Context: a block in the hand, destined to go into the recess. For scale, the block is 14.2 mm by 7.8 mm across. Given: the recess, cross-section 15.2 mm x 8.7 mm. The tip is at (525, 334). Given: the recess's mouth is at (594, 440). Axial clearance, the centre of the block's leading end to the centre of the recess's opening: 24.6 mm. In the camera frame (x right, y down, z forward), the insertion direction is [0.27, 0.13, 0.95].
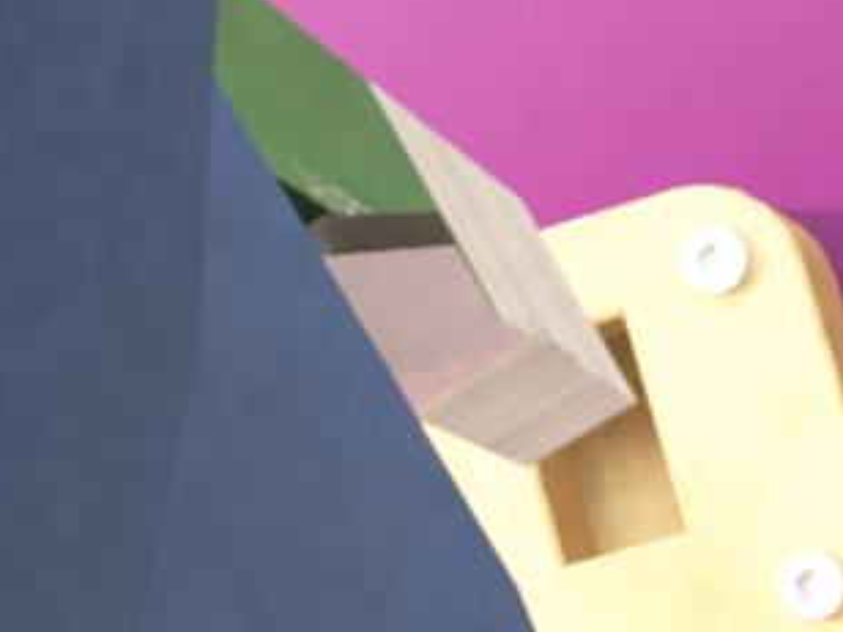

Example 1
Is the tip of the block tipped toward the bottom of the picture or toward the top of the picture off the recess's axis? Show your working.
Tip at (525, 334)
30 mm back along its center line: (381, 245)
If it were straight, that would be at (404, 313)
The difference has a component of 68.4 px toward the top of the picture
At about 19.73 px/mm, that's 68.4 / 19.73 = 3.5 mm
Its tail end leans asin(3.5 / 30) = 7° that way, so its tip points toward the bottom of the picture
=> down
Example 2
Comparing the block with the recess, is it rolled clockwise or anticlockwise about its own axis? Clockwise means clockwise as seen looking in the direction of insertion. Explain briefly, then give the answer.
Across its tip, its midline runs from (477, 364) to (574, 305)
Matched to the recess, that would run from (472, 350) to (579, 318)
So it's rolled about 15° anticlockwise
=> anticlockwise
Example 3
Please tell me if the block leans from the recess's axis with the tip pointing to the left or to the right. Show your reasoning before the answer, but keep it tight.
Tip at (525, 334)
30 mm back along its center line: (381, 245)
If it were straight, that would be at (404, 313)
The difference has a component of 23.2 px to the left
At about 19.1 px/mm, that's 23.2 / 19.1 = 1.2 mm
Its tail end leans asin(1.2 / 30) = 2° that way, so its tip points to the right
=> right
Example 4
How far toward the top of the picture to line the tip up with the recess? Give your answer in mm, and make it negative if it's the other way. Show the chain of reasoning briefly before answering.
Tip at (525, 334), recess at (594, 440)
Gap along the axis ≈ 24.6 mm
Pushed straight in, it lands at (599, 347)
Its miss has a component of 93.0 px toward the top of the picture
Scale that way ≈ 14.84 px/mm
Offset = 93.0 / 14.84 = 6.3 mm
=> -6.3
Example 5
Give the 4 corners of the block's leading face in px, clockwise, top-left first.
(426, 271), (521, 212), (628, 400), (530, 459)
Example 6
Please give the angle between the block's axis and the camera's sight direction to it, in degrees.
17 degrees
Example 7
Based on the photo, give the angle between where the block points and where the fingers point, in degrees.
12 degrees
